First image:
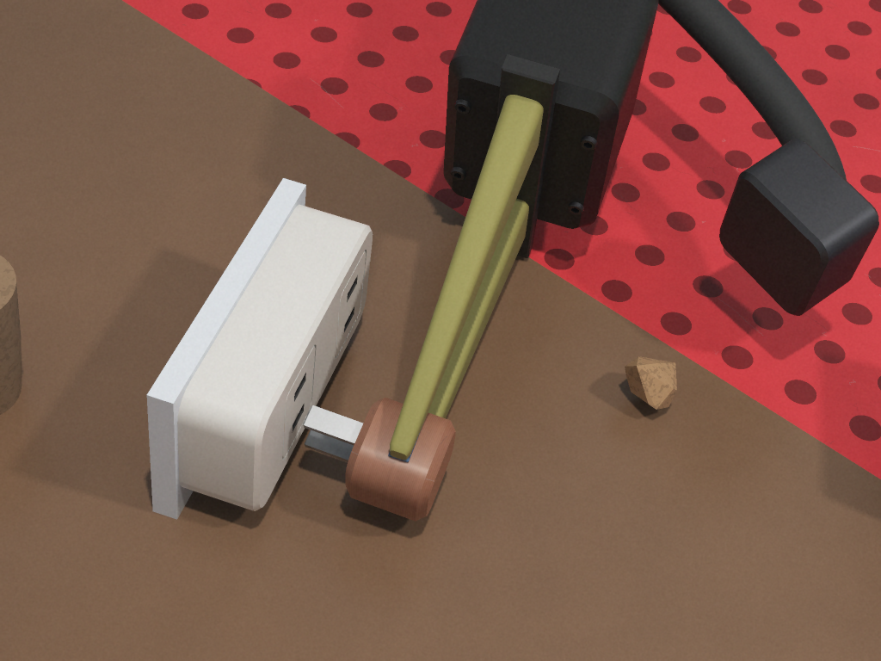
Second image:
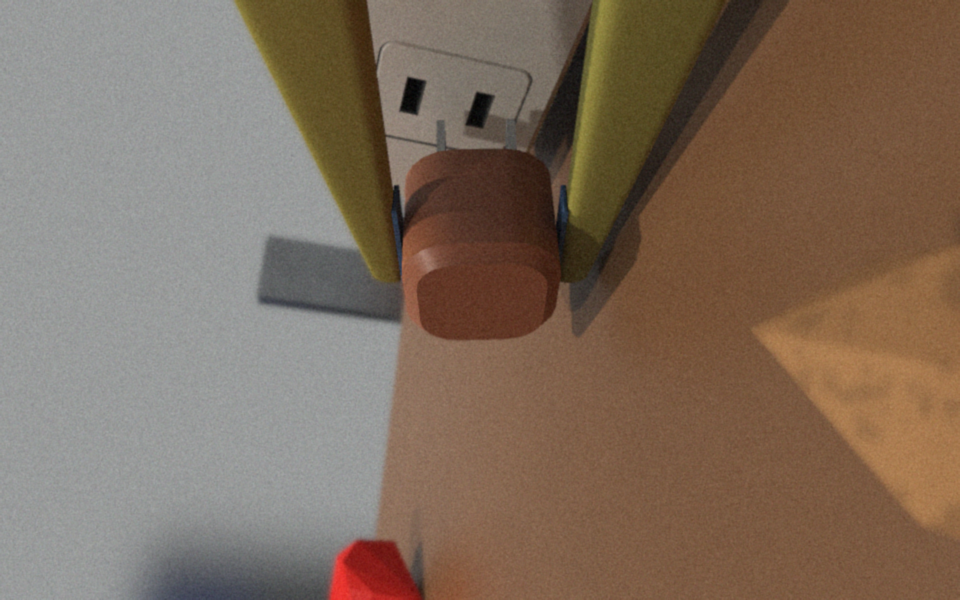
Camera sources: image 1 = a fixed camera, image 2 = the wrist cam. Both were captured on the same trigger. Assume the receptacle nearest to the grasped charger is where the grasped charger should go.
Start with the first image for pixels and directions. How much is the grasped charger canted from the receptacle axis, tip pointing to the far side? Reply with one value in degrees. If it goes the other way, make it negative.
-1
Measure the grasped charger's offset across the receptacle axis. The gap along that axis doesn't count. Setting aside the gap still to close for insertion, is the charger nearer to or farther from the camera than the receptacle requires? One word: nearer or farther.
farther
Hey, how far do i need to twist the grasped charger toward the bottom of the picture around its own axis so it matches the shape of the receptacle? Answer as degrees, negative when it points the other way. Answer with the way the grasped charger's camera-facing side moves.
-15
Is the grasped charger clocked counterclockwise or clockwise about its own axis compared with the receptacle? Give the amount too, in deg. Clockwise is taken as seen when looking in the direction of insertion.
Counterclockwise, 15°
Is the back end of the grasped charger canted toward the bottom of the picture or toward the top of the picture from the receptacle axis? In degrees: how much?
Down, 2°
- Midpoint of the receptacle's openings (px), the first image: (299, 402)
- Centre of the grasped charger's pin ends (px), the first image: (307, 425)
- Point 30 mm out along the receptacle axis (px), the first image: (404, 436)
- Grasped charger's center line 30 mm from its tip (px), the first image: (411, 463)
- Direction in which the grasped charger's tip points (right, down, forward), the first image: [-0.94, -0.33, 0.12]
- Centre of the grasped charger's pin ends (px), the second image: (475, 130)
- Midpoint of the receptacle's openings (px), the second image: (446, 103)
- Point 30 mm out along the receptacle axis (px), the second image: (441, 229)
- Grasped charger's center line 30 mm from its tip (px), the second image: (480, 261)
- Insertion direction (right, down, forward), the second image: [0.00, -0.83, 0.56]
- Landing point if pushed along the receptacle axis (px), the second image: (475, 117)
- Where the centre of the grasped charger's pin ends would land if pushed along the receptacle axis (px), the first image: (295, 421)
